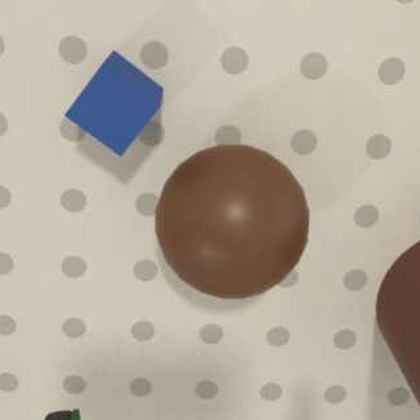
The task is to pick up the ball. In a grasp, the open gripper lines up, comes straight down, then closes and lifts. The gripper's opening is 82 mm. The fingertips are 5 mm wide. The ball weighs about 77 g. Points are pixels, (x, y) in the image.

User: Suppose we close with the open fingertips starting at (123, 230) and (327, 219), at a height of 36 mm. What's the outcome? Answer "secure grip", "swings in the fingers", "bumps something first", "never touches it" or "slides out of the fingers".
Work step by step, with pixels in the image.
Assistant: Way in: clear.
The fingers overlap it by 27 mm from their tips.
Width at the pads: 60 mm
Once gripped, the pads press on it about 10° from head-on.
Weight: about 77 g
Center of mass: (231, 220), 0 mm horizontally from the middle of where it's gripped
The pads can hold that.
Answer: secure grip
